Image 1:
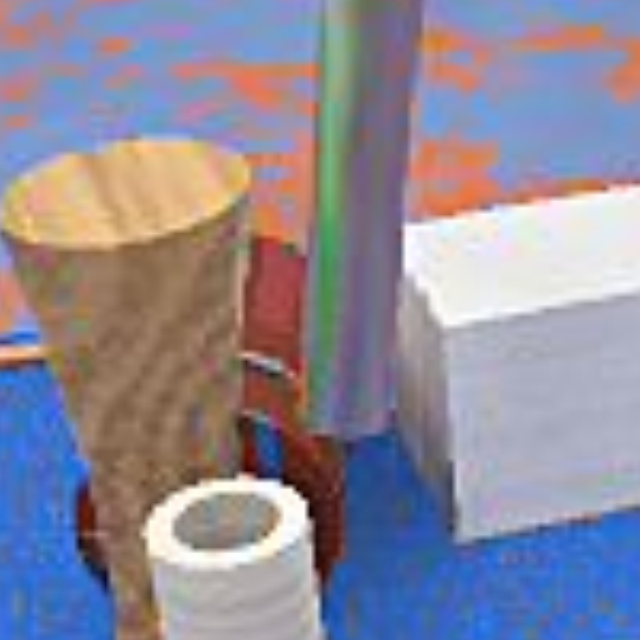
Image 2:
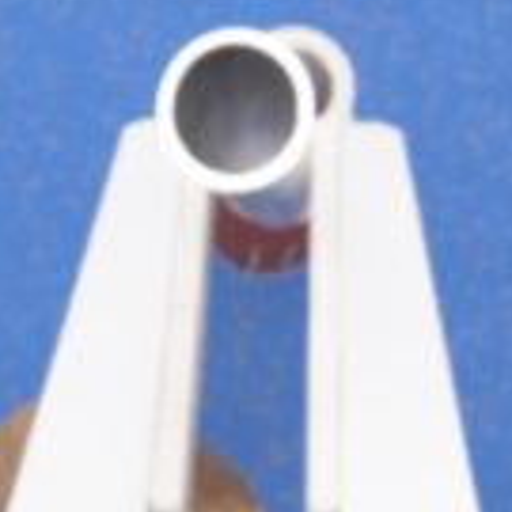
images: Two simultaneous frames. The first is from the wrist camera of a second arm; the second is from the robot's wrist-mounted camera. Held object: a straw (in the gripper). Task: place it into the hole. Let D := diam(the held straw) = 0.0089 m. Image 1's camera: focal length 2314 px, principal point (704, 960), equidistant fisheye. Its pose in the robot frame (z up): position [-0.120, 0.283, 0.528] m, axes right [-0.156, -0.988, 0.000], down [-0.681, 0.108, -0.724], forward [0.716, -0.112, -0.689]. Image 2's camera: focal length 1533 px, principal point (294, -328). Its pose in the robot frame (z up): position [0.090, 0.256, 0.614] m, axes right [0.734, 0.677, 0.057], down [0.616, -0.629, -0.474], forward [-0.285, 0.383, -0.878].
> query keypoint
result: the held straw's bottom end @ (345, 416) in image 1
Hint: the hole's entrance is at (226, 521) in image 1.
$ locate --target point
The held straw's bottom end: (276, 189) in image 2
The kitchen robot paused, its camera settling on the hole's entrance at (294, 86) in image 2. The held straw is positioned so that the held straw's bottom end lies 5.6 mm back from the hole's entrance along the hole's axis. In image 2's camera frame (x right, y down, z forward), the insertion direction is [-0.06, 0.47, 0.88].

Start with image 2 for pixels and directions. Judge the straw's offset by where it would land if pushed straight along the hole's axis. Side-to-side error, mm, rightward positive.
-2.5 mm
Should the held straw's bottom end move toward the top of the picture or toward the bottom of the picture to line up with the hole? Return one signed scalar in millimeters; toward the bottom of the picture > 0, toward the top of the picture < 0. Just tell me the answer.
-13.9
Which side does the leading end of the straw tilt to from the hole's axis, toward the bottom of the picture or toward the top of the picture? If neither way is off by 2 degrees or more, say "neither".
up
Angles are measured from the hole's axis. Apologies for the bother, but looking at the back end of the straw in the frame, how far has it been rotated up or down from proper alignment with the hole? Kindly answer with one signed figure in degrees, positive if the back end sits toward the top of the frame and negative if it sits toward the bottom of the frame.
-7°
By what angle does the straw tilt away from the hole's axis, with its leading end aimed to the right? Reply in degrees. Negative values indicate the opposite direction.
+4
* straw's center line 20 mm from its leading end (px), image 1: (357, 223)
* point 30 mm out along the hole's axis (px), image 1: (186, 233)
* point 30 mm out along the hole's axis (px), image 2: (309, 23)
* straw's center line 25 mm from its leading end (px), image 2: (271, 179)
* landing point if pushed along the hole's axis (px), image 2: (274, 197)
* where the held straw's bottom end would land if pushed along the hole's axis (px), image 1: (350, 466)
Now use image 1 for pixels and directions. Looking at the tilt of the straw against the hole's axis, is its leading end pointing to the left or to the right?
left
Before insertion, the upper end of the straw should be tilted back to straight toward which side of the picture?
Left
